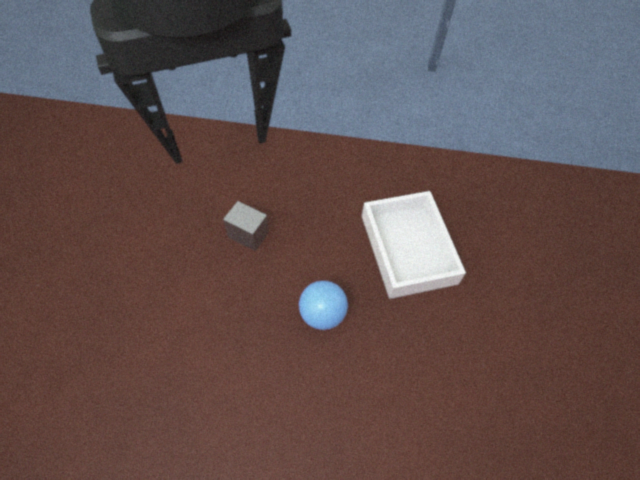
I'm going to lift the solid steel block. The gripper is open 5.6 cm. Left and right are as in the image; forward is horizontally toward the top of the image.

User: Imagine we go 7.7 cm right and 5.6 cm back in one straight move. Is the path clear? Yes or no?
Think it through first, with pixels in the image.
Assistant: Path of the gripper's tip: [221, 150] to [327, 217]
Height above the table: 14.1 cm to 14.1 cm
Nothing is in the way.
Answer: Yes
